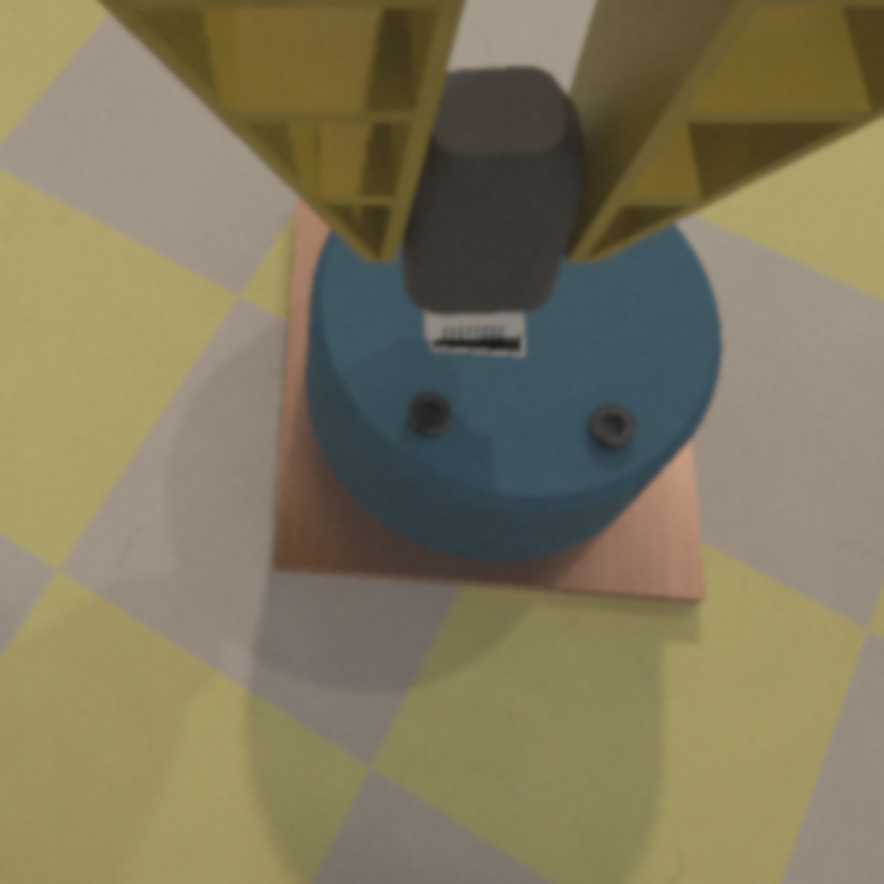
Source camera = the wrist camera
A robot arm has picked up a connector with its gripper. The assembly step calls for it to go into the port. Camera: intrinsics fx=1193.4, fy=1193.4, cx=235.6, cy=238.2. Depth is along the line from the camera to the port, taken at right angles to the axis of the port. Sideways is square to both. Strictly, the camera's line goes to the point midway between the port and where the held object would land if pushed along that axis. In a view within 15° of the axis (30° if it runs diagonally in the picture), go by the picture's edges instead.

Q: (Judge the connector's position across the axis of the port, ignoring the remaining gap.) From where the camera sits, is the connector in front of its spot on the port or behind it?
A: in front
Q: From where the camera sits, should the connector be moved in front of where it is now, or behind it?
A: behind
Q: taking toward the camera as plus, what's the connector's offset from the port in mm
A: +3.0 mm
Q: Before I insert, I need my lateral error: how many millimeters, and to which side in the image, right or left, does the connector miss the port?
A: 1.4 mm, left
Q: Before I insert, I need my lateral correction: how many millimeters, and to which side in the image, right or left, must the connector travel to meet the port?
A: 1.4 mm, right
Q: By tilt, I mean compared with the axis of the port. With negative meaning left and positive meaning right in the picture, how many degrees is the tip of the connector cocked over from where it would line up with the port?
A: 5°
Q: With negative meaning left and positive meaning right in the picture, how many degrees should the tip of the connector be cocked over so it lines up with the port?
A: -5°
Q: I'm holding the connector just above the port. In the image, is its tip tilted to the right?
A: Yes
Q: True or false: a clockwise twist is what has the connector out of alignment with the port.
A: False
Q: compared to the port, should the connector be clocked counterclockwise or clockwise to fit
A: clockwise
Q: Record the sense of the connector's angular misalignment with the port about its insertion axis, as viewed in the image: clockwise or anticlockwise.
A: anticlockwise
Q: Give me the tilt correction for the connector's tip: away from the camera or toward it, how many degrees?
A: Toward the camera, 2°
